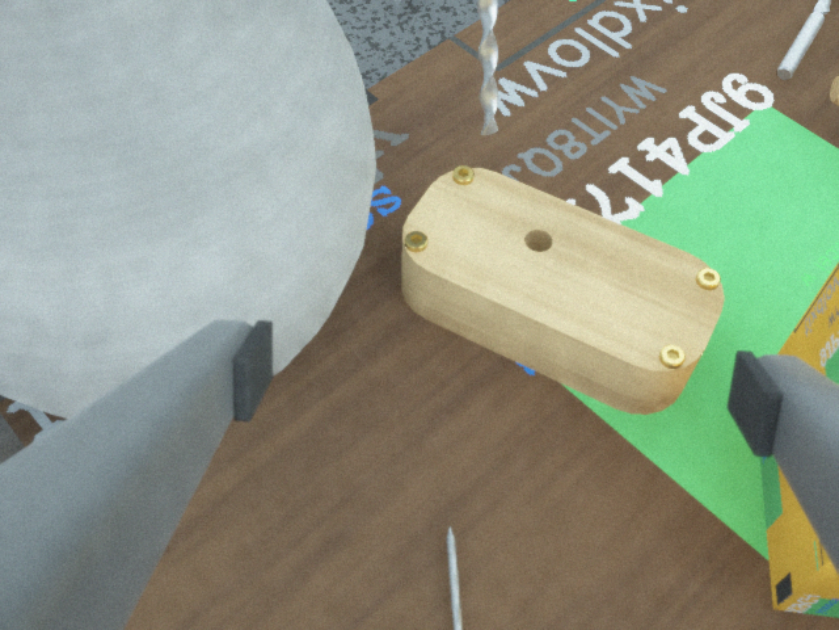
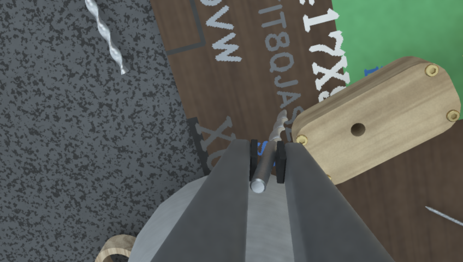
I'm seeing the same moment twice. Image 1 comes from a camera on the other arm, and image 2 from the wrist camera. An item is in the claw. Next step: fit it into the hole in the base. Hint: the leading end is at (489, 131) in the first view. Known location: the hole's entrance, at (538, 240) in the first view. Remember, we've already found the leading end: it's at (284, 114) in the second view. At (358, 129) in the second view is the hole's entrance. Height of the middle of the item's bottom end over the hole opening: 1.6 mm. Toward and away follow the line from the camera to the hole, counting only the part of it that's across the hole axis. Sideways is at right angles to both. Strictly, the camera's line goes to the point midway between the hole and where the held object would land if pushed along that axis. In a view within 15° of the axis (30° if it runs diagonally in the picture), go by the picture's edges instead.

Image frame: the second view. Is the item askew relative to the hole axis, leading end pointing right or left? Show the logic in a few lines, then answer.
Leading end at (284, 114)
50 mm back along its center line: (267, 160)
If it were straight, that would be at (294, 160)
The difference has a component of 24.3 px left
At about 3.06 px/mm, that's 24.3 / 3.06 = 7.9 mm
Its tail end leans asin(7.9 / 50) = 9° that way, so its leading end points right
Final answer: right
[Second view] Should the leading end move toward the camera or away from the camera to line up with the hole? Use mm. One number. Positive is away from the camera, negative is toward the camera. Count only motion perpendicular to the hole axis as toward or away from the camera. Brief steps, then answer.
The second view: leading end at (284, 114), hole at (358, 129)
The first view: leading end at (489, 131), hole at (538, 240)
Let g be the gap along the axis, d the offset away from the second view's camera, and s the offset to the right in the second view
s ≈ -26.1 mm
In the second view it looks -23.6 mm out along the axis: 0.41 g + 0.9 d + 0.16 s = -23.6
In the first view it looks 23.8 mm out along the axis: 0.64 g - 0.73 d - 0.25 s = 23.8
Solving: g = 1.6 mm, d = -22.3 mm
Final answer: 22.3
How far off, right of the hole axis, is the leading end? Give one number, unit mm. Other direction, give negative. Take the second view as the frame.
-26.1
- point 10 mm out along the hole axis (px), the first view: (544, 212)
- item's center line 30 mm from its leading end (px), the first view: (487, 22)
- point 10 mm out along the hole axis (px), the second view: (363, 137)
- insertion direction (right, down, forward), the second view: [0.06, -0.34, 0.94]
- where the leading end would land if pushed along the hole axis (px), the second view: (283, 113)
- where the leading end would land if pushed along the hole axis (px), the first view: (488, 136)
